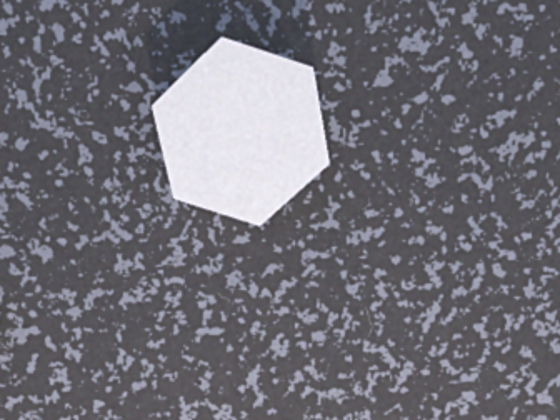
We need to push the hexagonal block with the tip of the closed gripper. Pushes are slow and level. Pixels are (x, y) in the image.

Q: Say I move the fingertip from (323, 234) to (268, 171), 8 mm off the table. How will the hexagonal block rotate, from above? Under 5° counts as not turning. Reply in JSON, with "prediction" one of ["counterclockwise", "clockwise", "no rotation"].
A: {"prediction": "no rotation"}
